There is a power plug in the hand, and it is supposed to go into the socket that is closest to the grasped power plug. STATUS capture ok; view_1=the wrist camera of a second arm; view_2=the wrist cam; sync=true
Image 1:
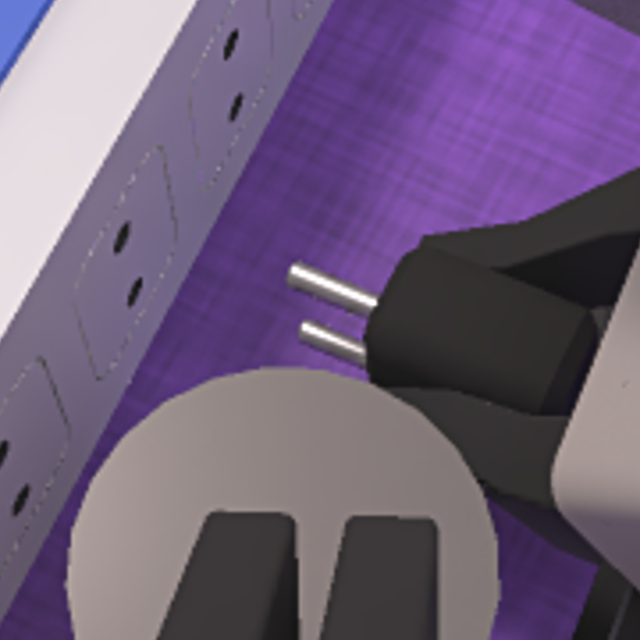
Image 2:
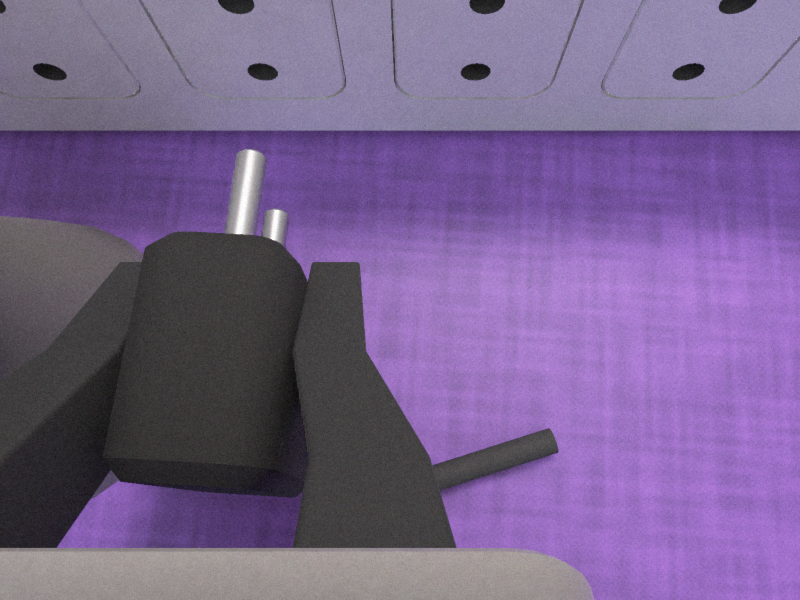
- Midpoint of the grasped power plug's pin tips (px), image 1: (296, 302)
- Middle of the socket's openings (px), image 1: (128, 266)
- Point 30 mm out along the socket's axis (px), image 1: (299, 334)
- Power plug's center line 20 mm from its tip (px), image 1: (411, 350)
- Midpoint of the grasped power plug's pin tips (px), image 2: (265, 186)
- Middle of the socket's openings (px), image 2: (250, 40)
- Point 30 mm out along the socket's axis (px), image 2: (239, 203)
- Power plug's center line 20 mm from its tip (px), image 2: (248, 305)
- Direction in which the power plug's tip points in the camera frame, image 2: [0.06, -0.95, 0.31]
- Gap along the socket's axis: 28 mm
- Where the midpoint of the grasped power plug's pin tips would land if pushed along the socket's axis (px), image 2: (274, 35)
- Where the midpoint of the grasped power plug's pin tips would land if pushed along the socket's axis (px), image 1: (140, 240)
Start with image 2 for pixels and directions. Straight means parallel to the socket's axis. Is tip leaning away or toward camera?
away
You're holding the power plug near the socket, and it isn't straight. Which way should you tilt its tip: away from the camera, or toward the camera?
toward
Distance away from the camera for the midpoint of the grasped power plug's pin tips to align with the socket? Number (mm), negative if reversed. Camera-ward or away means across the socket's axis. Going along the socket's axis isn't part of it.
2
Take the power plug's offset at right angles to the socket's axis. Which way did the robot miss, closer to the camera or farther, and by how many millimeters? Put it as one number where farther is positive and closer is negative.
-2 mm
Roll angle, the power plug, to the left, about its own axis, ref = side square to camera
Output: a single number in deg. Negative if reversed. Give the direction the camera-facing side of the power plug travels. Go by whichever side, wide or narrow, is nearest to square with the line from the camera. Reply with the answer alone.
16
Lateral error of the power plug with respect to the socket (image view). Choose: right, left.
Right
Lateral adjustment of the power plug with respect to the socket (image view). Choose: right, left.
Left
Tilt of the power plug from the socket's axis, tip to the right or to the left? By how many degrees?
4° right
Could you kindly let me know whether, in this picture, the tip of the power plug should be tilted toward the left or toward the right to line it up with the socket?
The tip should be tilted toward the left.
